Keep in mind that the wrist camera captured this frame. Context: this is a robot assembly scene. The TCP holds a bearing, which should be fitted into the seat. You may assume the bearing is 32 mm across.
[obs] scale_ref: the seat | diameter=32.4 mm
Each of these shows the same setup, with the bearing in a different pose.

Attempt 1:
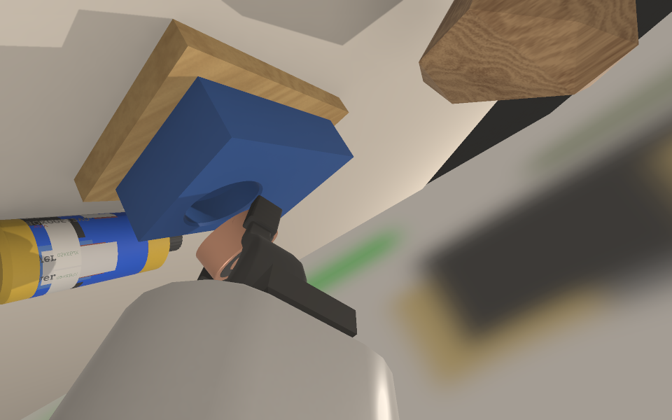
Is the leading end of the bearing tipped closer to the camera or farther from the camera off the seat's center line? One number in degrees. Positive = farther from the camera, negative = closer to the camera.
0
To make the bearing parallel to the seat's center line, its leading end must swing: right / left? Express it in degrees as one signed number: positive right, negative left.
+11
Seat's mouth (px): [225, 204]

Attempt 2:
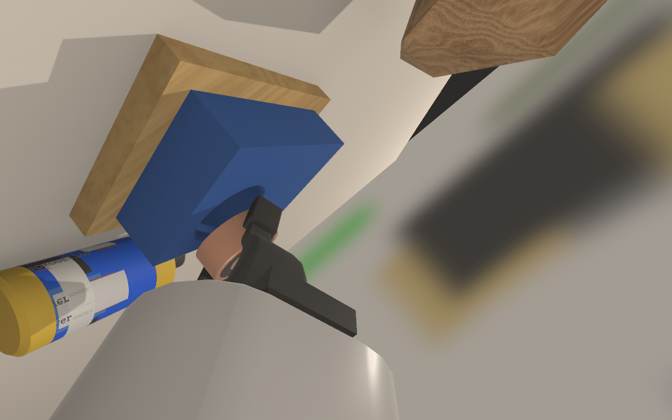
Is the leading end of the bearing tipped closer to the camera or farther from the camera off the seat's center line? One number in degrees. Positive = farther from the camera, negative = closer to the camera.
+2
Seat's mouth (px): [231, 213]

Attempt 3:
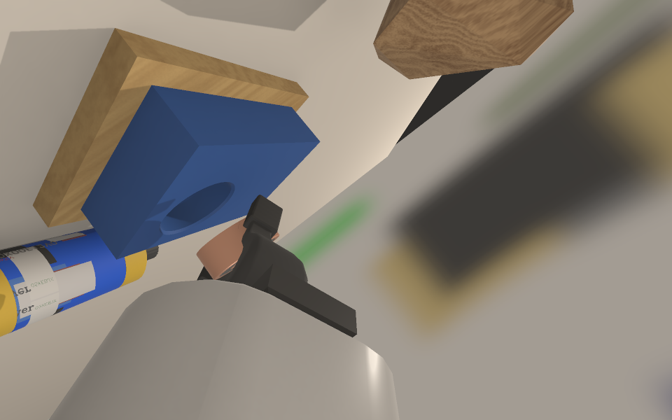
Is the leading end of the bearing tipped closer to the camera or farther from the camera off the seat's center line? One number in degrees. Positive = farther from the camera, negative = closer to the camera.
-5
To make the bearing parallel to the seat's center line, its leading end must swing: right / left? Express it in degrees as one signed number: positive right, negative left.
-2
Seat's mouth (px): [199, 208]

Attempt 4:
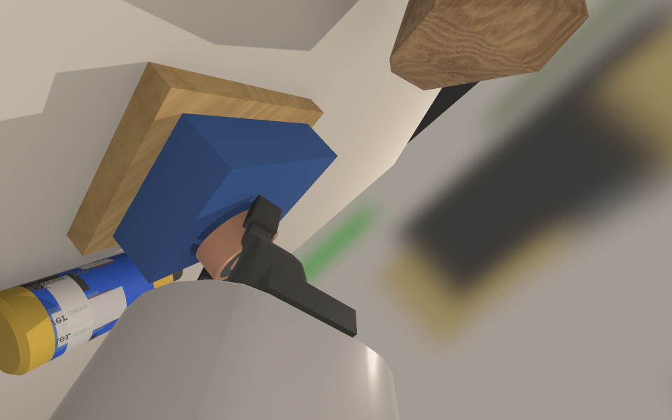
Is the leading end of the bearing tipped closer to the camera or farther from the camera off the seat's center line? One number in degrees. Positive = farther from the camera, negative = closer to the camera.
+1
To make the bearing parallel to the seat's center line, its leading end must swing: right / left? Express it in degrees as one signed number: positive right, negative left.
-1
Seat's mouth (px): [226, 229]

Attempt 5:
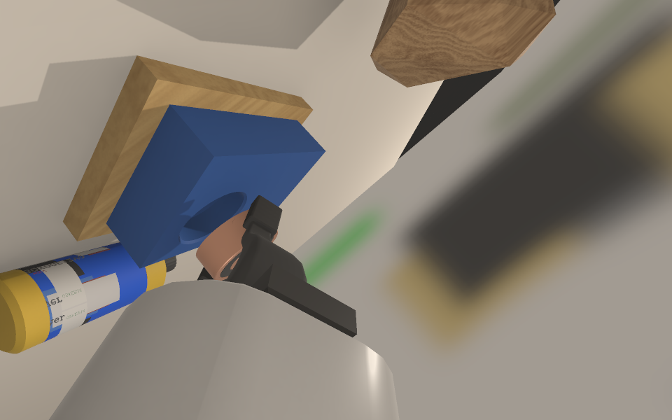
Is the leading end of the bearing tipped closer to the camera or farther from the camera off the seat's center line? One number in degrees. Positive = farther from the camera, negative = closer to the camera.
0
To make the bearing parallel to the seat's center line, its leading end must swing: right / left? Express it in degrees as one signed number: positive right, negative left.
0
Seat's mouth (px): [214, 218]
